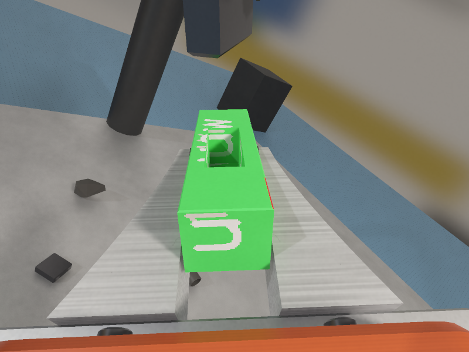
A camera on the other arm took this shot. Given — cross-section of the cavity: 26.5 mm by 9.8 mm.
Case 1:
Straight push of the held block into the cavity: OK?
No. Tilt the held block's tail end 7° further from the camera, pivoting on its leading end. Turn it 20° anticlockwise, as seen from its tail end. Then slide it straight in.
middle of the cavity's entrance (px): [223, 144]
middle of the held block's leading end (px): [223, 45]
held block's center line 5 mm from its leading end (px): [223, 22]
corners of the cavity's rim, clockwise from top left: [208, 128], [238, 127], [245, 166], [203, 167]
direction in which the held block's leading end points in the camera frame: [-0.01, 0.81, 0.59]
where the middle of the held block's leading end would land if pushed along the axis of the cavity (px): [225, 143]
